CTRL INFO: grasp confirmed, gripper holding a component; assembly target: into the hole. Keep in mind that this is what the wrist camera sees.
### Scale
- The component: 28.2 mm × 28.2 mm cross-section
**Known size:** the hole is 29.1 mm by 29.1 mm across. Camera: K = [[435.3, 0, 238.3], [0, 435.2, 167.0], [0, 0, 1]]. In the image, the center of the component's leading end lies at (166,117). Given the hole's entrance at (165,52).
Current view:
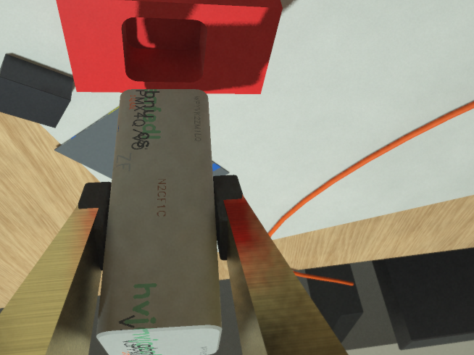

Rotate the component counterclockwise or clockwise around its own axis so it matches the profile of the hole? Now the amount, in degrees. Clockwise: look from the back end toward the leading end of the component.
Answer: clockwise, 3°
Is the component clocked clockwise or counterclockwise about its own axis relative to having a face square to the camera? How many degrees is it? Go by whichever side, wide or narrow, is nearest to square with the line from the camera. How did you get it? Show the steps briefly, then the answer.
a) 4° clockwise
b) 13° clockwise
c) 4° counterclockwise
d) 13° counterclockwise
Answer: Across its leading end, its midline runs from (125,117) to (205,117)
Square to the camera, that would run from (125,116) to (205,119)
So it's rolled about 4° counterclockwise
=> c
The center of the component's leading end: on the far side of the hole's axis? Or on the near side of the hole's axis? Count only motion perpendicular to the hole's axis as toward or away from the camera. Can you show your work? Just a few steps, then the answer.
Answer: Leading end at (166,117), hole at (165,52)
Gap along the axis ≈ 25.3 mm
Pushed straight in, it lands at (164,66)
Its miss has a component of 14.0 px to the far side
Scale that way ≈ 2.1 px/mm
Offset = 14.0 / 2.1 = 6.7 mm
=> far side
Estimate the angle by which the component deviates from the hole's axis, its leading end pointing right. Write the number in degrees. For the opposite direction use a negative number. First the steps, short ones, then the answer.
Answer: Leading end at (166,117)
50 mm back along its center line: (164,253)
If it were straight, that would be at (171,253)
The difference has a component of 7.1 px left
At about 3.66 px/mm, that's 7.1 / 3.66 = 1.9 mm
Its back end leans asin(1.9 / 50) = 2° that way, so its leading end points right
=> 2
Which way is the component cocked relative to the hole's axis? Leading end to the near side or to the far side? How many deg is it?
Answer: 0°
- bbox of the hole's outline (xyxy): [120, 16, 208, 82]
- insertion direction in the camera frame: [-0.12, -0.82, 0.56]
